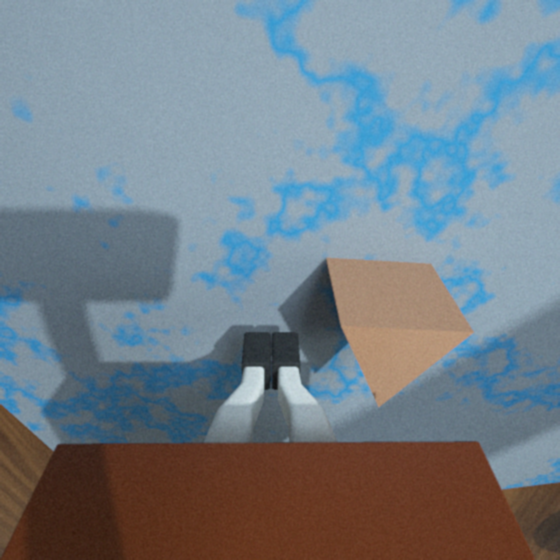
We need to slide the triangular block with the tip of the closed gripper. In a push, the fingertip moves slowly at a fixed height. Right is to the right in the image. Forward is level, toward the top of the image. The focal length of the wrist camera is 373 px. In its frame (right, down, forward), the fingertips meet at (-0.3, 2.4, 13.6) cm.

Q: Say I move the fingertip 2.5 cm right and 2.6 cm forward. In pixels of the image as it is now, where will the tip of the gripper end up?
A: (346, 286)

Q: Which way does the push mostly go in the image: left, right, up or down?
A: right

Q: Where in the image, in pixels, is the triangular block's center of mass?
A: (383, 318)

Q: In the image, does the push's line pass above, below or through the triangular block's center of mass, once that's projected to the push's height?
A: Above it

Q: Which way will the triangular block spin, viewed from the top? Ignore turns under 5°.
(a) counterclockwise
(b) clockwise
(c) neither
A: b
